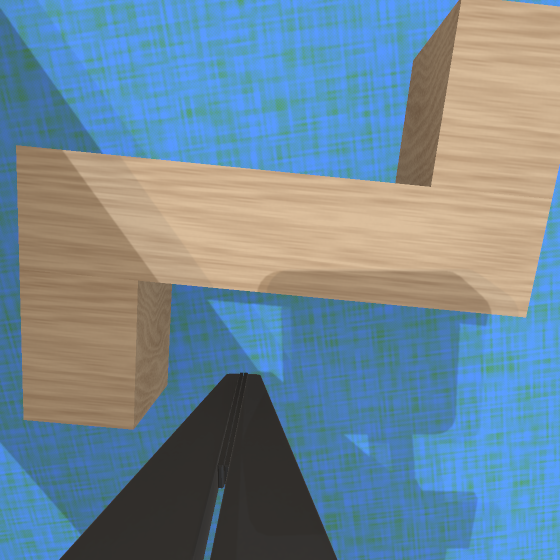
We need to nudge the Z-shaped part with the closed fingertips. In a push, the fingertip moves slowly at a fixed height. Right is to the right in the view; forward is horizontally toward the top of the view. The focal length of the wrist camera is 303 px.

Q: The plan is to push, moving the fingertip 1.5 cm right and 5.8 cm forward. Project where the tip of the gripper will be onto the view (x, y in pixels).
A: (292, 189)

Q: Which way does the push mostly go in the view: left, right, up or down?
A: up

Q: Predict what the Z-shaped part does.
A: It slides along with almost no turn.

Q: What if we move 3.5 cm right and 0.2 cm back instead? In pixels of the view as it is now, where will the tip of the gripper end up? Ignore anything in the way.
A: (355, 385)
